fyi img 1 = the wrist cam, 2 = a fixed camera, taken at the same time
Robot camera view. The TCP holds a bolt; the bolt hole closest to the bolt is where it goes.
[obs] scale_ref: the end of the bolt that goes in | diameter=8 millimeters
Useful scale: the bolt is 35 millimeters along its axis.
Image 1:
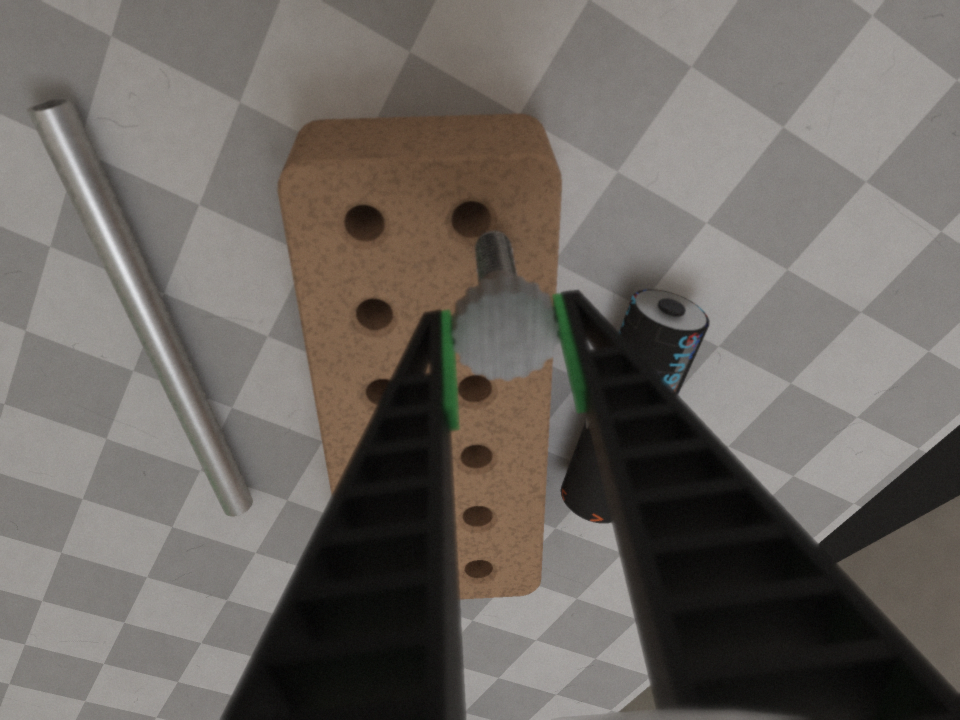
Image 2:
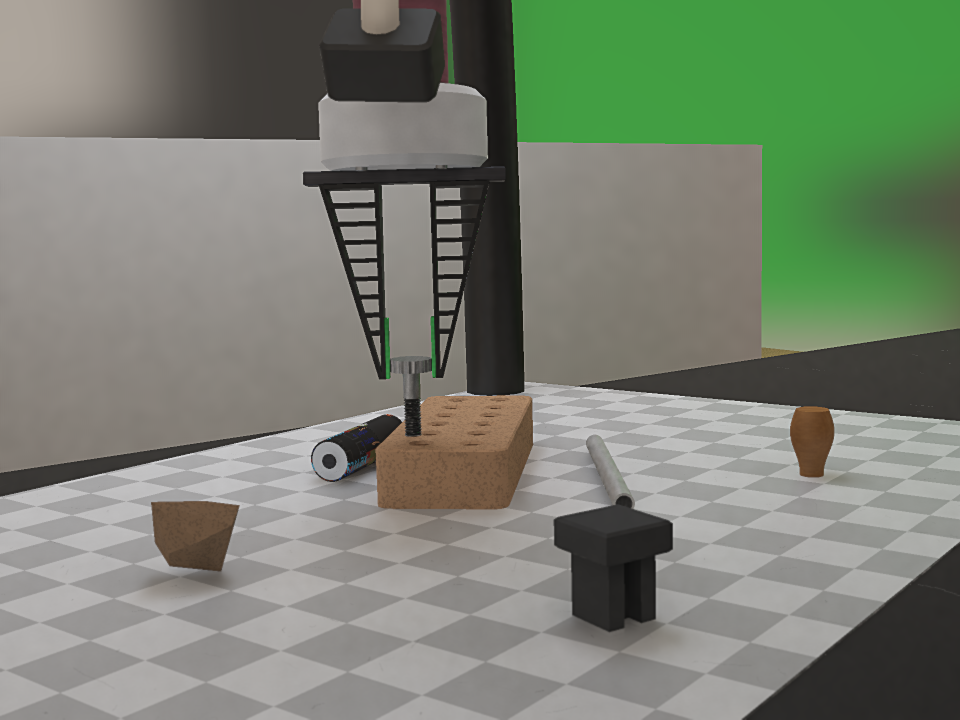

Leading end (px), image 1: (493, 246)
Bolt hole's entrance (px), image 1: (471, 222)
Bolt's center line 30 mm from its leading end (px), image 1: (503, 322)
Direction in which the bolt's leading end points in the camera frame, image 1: [-0.05, -0.58, 0.81]
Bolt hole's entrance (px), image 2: (421, 443)
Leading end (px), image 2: (413, 435)
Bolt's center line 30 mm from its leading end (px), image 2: (411, 369)
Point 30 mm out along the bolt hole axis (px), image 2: (419, 377)
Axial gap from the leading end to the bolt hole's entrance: 2.6 mm
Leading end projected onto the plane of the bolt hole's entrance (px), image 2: (413, 440)
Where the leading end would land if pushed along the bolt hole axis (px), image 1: (492, 241)
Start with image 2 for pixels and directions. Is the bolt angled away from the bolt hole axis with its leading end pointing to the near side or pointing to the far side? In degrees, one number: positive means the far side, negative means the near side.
0
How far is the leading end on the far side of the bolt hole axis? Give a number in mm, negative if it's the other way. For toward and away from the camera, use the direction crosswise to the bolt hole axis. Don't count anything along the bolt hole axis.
5.4
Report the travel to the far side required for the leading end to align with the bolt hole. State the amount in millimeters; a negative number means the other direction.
-5.4
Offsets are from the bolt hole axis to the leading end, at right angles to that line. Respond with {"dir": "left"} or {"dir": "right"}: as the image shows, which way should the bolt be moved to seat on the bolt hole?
{"dir": "right"}
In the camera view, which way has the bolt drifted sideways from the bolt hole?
To the left
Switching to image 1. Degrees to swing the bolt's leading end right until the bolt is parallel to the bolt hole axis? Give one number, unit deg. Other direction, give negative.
0
